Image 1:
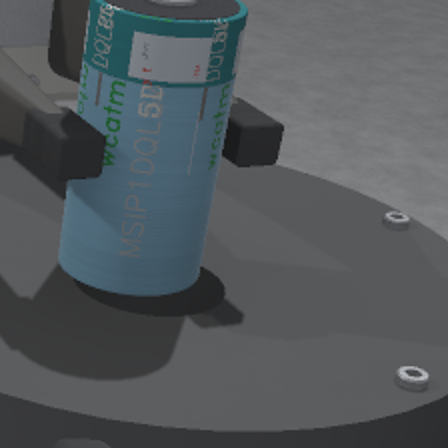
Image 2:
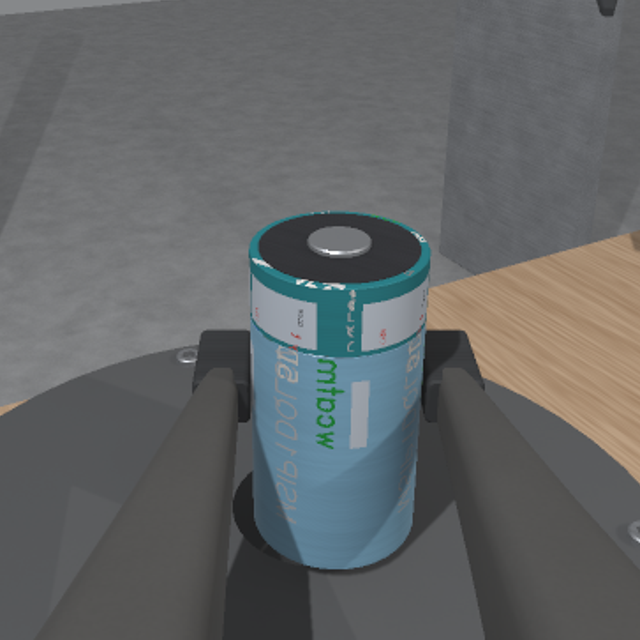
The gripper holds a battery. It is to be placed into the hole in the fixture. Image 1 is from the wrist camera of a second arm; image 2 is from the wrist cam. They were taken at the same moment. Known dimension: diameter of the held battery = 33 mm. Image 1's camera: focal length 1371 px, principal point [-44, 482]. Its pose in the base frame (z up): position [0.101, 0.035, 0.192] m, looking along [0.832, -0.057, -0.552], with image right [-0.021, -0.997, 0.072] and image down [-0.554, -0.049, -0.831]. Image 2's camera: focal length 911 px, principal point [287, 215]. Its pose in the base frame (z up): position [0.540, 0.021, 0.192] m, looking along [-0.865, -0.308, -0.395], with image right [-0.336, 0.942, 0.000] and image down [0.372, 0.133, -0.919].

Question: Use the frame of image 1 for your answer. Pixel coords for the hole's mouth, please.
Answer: [148, 281]
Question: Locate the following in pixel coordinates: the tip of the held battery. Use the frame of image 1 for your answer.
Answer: [128, 265]
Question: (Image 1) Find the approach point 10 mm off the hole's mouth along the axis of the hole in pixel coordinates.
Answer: [155, 242]
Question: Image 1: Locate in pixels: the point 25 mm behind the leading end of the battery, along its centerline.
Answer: [144, 163]
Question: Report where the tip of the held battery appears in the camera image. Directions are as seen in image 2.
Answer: [332, 511]
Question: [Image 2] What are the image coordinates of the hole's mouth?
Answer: [316, 504]
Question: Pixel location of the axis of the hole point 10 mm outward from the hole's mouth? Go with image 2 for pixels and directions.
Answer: [316, 466]
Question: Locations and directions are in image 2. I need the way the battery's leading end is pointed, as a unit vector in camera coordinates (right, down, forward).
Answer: [0.00, 0.92, 0.40]
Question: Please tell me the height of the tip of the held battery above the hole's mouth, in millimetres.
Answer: 2
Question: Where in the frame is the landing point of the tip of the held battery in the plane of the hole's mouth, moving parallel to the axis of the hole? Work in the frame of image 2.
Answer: [332, 519]
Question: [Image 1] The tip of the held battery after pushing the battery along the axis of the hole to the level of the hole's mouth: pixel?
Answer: [126, 274]
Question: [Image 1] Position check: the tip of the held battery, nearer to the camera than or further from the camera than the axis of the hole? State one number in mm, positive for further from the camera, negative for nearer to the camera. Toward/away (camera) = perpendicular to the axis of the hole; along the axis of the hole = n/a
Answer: 2
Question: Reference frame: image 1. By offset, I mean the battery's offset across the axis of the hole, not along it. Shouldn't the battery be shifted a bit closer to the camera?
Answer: Yes
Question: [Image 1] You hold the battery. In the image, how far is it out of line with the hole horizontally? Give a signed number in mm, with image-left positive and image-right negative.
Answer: +5 mm
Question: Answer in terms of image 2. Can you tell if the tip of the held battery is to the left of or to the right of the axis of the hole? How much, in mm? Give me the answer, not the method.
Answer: 4 mm right
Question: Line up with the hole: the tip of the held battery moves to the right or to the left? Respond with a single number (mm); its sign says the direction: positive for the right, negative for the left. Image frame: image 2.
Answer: -4
